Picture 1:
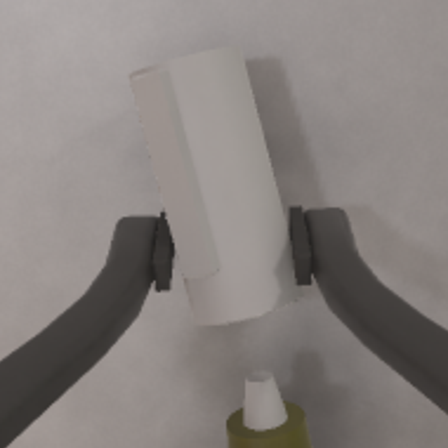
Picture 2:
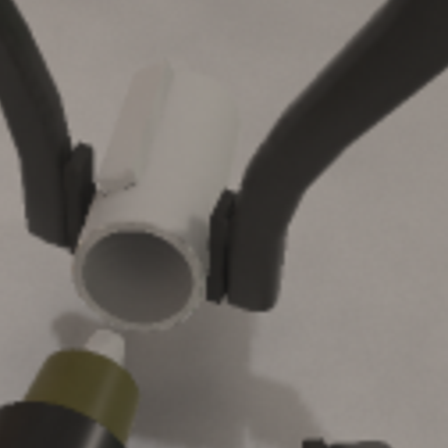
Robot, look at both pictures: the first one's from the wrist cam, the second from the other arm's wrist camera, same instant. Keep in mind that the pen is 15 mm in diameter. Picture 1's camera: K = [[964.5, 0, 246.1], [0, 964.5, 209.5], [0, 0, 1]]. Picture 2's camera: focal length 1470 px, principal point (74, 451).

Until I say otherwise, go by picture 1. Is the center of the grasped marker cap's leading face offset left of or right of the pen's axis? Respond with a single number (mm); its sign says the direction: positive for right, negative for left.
0.1
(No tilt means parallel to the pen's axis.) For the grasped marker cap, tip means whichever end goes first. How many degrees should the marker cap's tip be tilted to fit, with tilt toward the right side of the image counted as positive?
-6°
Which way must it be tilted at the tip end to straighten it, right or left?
left
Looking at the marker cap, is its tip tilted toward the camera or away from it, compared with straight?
toward
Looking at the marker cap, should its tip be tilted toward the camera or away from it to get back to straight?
away
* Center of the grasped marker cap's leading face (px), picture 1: (249, 308)
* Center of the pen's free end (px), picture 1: (259, 376)
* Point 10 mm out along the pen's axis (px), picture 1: (250, 320)
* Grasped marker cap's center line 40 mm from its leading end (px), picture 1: (186, 69)
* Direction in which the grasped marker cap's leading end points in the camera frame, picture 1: [0.25, 0.96, 0.08]
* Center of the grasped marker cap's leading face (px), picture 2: (137, 278)
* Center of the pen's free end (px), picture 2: (109, 341)
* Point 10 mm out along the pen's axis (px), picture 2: (131, 289)
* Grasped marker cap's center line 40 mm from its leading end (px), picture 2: (181, 128)
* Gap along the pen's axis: 12.2 mm
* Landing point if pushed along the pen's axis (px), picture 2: (109, 342)
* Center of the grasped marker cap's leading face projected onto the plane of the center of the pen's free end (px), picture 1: (259, 376)
